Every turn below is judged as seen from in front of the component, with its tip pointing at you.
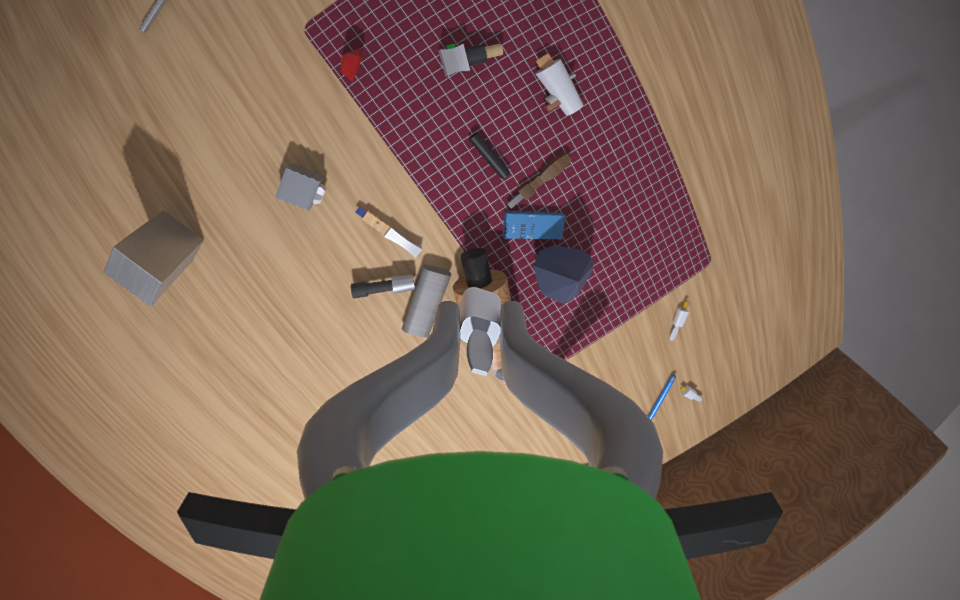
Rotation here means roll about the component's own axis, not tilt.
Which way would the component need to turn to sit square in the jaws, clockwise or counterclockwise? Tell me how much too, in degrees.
Clockwise, 18 degrees

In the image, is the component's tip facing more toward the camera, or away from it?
Away

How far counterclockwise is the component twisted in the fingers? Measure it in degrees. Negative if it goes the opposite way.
18
